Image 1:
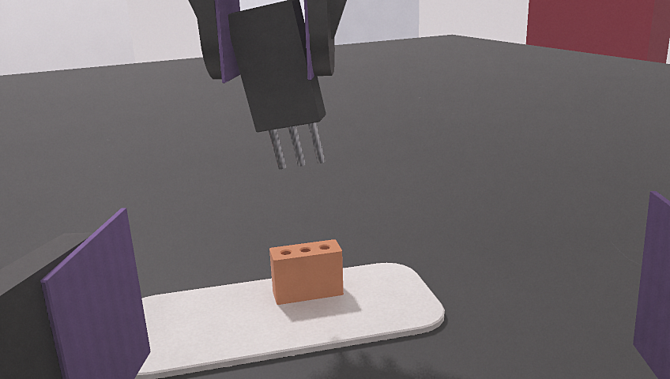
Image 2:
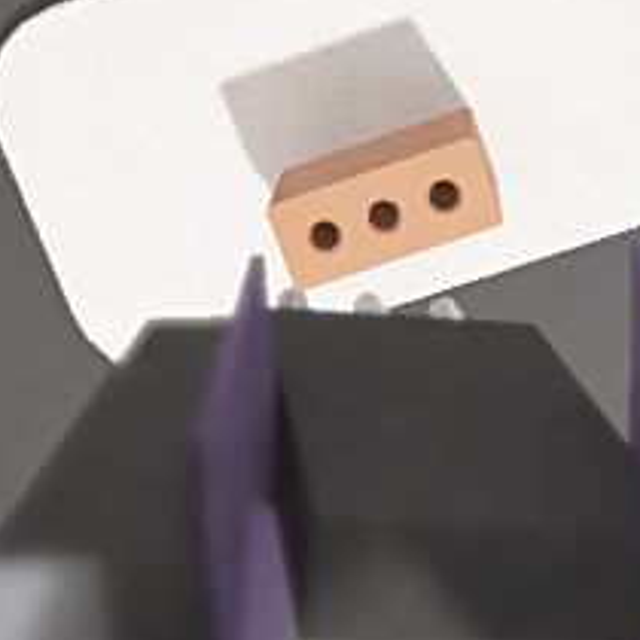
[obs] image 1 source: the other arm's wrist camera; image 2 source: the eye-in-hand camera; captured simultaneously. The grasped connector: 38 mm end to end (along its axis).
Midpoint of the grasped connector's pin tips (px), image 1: (301, 165)
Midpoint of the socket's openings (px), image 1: (305, 249)
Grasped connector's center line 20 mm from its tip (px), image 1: (281, 85)
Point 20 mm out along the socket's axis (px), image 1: (301, 176)
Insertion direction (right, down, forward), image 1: [0.03, 0.94, 0.34]
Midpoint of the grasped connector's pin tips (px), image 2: (368, 306)
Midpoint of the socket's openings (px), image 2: (383, 216)
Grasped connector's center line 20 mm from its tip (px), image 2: (421, 421)
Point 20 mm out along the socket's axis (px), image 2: (373, 293)
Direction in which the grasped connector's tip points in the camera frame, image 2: [-0.12, -0.26, 0.96]
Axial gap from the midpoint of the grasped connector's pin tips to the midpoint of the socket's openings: 23 mm
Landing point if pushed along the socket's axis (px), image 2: (380, 215)
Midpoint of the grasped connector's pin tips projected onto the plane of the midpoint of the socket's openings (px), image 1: (306, 249)
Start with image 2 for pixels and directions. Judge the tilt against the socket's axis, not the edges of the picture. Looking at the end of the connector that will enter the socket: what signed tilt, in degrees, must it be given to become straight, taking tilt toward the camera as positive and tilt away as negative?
2°
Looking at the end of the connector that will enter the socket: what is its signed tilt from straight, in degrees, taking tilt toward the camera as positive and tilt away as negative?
-2°
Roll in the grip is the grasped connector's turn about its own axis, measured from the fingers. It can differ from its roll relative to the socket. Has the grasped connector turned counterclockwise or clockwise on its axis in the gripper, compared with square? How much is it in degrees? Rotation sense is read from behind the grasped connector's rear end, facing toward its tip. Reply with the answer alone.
9° clockwise
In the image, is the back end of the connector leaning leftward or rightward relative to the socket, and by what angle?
Rightward, 11°
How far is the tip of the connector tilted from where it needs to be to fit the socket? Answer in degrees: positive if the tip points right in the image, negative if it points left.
-11°
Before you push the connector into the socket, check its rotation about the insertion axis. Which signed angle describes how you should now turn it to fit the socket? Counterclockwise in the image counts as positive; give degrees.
+27°
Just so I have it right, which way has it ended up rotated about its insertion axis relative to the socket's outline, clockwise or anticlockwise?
Clockwise
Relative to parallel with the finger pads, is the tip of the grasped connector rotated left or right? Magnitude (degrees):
10° left
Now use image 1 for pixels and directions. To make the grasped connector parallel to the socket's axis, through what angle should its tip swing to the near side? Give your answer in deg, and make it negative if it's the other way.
-1
